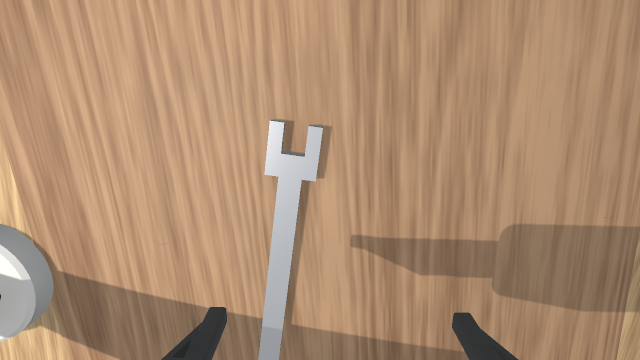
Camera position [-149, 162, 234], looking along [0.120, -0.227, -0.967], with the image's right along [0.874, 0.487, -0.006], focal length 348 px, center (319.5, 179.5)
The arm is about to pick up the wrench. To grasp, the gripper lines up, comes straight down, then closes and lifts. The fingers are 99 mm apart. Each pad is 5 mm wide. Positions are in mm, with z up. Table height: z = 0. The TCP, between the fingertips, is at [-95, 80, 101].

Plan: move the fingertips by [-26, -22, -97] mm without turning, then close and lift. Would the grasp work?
Yes

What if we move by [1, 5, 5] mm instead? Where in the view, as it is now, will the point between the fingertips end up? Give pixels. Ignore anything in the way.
[346, 316]

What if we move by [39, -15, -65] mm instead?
[375, 296]
